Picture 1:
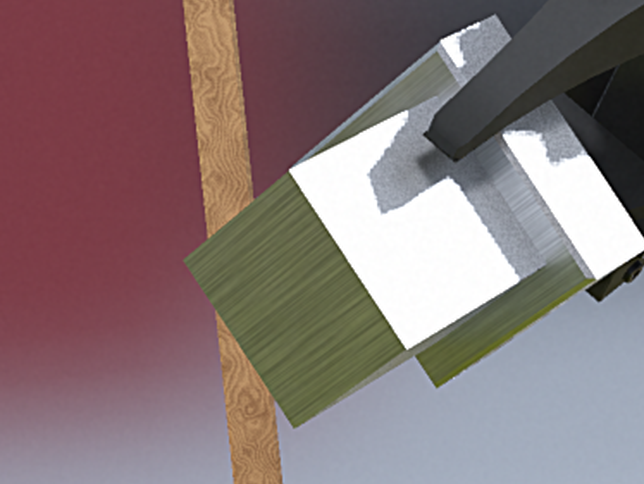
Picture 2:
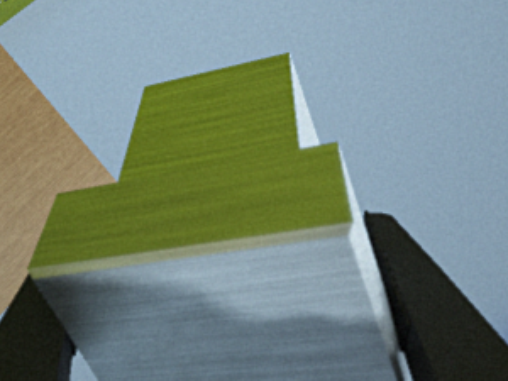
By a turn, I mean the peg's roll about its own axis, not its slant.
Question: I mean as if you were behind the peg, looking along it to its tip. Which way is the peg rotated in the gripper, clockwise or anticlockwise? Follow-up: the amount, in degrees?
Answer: 18 degrees anticlockwise
